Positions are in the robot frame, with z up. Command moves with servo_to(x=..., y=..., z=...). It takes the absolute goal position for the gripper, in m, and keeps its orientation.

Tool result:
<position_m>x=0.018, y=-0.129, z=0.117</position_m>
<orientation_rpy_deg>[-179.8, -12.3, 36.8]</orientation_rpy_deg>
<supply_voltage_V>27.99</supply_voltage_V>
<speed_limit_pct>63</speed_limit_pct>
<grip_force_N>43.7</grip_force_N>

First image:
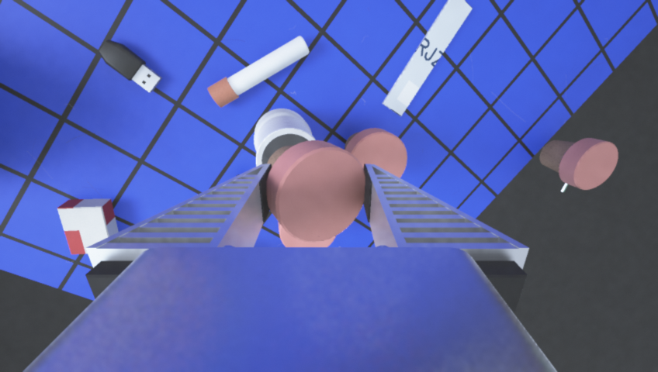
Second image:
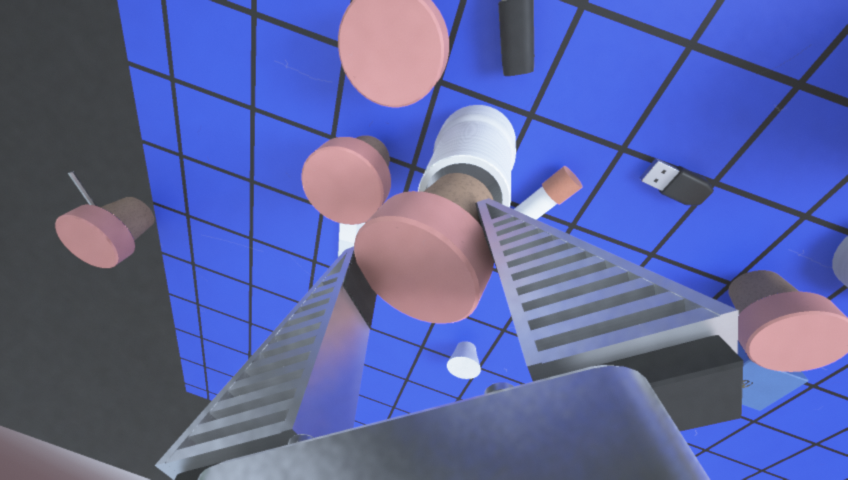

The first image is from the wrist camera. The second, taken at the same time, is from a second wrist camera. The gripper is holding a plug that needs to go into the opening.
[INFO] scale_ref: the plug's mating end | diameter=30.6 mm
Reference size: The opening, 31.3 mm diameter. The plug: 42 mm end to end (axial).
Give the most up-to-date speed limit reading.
63%
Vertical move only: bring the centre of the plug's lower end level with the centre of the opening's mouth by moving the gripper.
servo_to(x=0.018, y=-0.129, z=0.110)
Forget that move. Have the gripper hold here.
servo_to(x=0.018, y=-0.129, z=0.117)
